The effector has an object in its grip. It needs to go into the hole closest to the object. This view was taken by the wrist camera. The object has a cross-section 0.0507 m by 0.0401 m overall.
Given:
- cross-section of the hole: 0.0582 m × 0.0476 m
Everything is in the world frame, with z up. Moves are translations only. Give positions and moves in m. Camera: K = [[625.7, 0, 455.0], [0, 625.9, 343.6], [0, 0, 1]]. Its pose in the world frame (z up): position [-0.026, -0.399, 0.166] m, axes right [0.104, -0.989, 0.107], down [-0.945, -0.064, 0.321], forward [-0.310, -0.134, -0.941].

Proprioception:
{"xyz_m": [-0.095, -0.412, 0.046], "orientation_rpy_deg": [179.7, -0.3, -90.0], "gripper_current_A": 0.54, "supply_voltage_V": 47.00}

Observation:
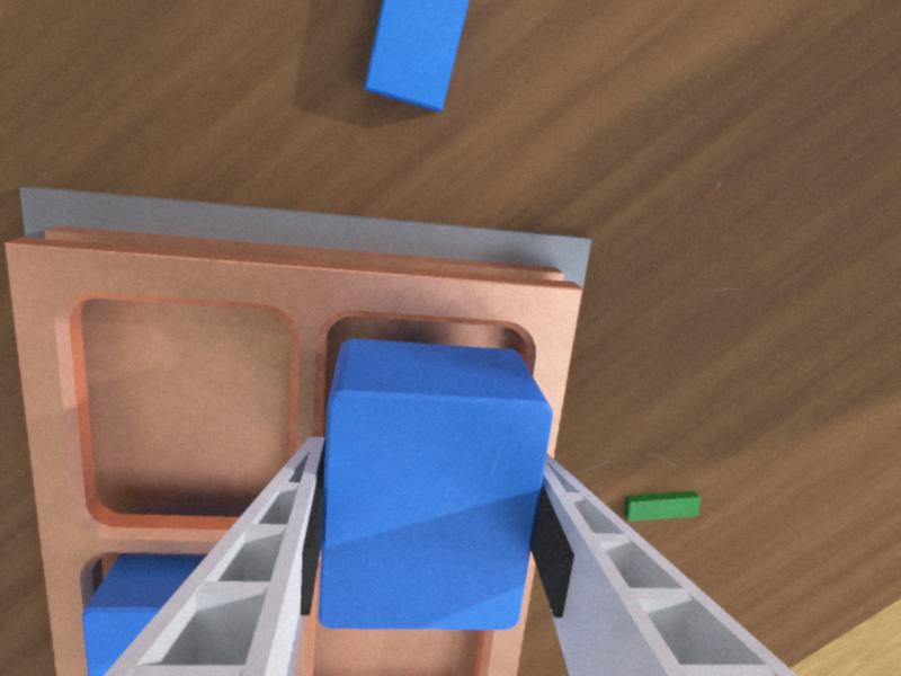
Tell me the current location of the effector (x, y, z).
[-0.095, -0.412, 0.046]
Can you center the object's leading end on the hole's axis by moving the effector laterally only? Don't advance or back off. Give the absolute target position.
[-0.097, -0.412, 0.046]
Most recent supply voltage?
47.00 V
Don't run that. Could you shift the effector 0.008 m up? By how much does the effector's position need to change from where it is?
[0.000, 0.000, 0.008]
